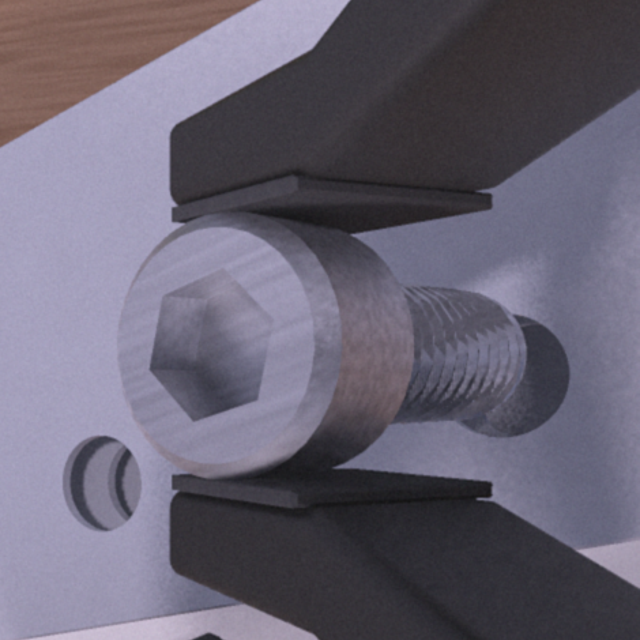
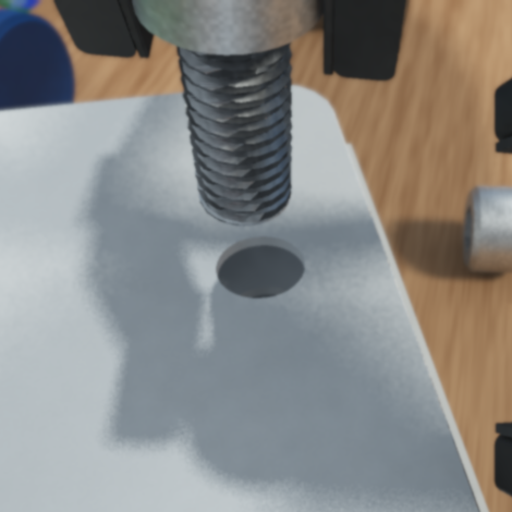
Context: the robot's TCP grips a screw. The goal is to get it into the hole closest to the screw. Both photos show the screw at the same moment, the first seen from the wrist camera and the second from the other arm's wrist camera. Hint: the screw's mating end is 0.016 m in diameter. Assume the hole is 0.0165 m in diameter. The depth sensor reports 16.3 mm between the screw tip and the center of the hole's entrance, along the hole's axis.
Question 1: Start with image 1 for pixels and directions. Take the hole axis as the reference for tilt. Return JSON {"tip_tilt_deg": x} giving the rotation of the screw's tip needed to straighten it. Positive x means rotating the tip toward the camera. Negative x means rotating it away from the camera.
{"tip_tilt_deg": -6}
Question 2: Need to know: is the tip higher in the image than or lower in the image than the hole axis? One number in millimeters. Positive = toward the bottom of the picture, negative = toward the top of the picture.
-1
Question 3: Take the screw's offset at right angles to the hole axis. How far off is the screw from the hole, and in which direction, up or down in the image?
1 mm up
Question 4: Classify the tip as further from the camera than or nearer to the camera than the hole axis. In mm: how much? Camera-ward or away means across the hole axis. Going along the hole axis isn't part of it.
0 mm
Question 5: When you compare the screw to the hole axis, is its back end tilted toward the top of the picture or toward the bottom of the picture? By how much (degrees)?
Down, 4°
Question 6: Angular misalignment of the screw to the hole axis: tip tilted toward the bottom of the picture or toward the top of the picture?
Up
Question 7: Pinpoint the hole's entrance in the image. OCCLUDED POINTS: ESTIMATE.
(499, 375)
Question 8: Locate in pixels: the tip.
(461, 355)
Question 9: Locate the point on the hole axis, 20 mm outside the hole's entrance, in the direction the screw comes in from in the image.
(445, 365)
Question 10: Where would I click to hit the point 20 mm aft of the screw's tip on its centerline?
(375, 352)
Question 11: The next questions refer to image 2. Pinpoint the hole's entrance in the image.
(260, 266)
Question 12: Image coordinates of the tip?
(245, 194)
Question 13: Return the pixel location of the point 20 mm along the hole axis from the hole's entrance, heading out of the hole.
(251, 178)
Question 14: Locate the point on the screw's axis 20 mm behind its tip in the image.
(238, 97)
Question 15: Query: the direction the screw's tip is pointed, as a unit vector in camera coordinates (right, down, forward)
[-0.05, 0.58, 0.81]
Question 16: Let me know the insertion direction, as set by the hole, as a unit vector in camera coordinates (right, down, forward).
[-0.01, 0.68, 0.74]
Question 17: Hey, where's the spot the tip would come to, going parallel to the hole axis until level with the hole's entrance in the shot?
(253, 263)
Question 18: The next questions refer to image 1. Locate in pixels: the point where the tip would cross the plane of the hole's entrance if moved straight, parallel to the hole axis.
(503, 364)
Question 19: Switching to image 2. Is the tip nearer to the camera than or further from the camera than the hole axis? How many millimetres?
Further, 1 mm
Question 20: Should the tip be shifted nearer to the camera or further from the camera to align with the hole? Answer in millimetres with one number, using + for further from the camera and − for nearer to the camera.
-1
